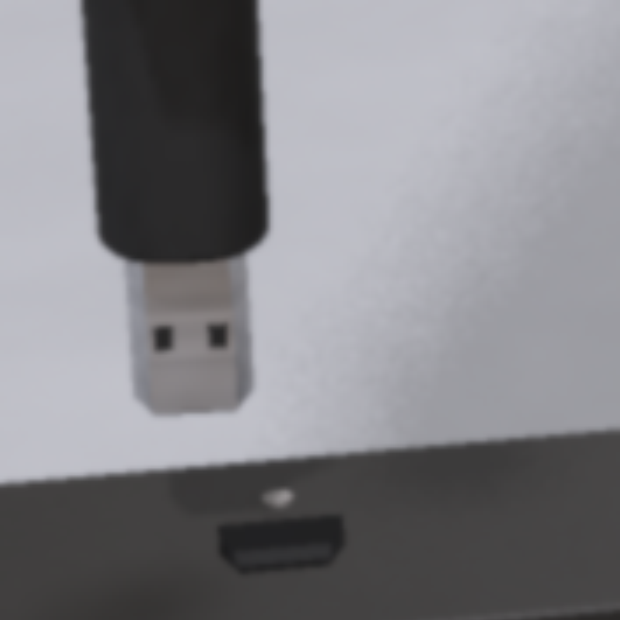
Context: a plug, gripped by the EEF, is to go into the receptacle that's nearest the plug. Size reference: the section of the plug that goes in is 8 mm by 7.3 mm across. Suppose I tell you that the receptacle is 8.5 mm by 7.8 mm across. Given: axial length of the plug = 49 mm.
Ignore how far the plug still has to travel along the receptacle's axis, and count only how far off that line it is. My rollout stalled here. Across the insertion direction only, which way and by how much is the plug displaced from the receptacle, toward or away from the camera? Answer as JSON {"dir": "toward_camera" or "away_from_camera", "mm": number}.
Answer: {"dir": "away_from_camera", "mm": 3}
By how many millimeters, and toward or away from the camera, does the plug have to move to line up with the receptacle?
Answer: 3 mm toward the camera.
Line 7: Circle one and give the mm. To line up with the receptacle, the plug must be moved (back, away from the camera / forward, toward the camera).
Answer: Forward, toward the camera, 3 mm
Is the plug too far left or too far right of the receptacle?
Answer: left
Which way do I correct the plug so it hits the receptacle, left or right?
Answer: right
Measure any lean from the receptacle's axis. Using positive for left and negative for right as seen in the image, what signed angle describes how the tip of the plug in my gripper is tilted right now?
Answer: 2°
